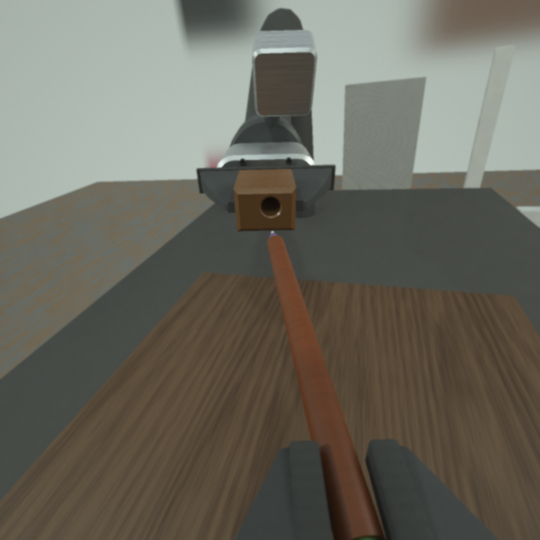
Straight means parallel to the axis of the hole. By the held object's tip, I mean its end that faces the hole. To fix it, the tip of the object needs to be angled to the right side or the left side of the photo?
It needs to be angled to the right side.
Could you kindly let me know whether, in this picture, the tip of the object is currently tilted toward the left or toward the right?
The tip is tilted toward the left.
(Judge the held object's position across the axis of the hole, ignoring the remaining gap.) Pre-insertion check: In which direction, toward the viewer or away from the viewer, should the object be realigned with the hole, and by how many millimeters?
Toward the viewer, 6.6 mm
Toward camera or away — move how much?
6.6 mm toward the camera.
